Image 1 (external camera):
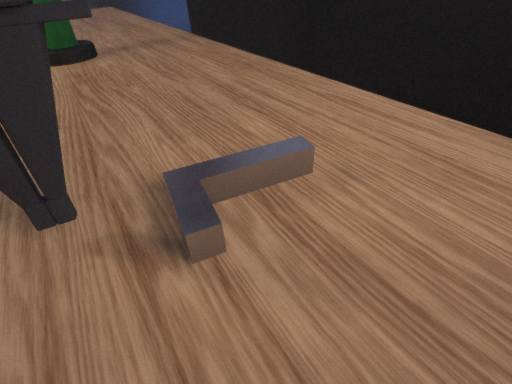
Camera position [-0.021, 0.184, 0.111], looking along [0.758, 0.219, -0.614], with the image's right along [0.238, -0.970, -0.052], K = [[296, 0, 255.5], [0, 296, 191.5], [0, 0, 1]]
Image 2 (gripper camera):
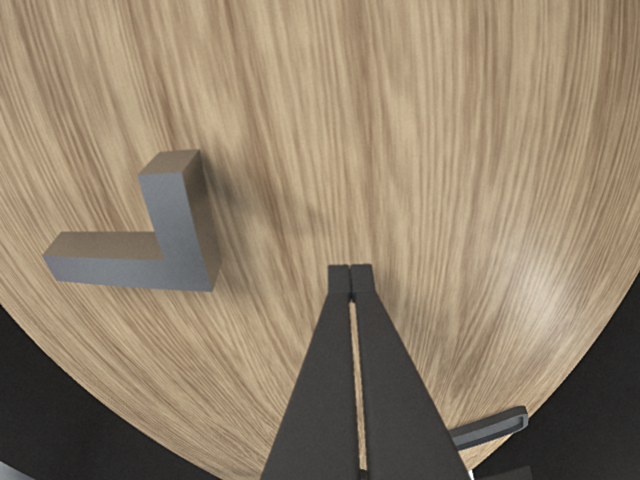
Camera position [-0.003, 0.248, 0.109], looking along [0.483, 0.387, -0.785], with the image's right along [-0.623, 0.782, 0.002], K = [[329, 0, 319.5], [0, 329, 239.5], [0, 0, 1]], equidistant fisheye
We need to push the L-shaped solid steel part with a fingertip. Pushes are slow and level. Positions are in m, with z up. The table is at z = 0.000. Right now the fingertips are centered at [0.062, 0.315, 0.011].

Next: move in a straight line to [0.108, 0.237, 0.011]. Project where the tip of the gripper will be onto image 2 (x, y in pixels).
[137, 246]

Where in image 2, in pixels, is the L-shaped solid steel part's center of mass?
[138, 245]

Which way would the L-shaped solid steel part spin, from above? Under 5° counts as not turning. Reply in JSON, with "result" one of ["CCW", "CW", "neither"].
{"result": "neither"}
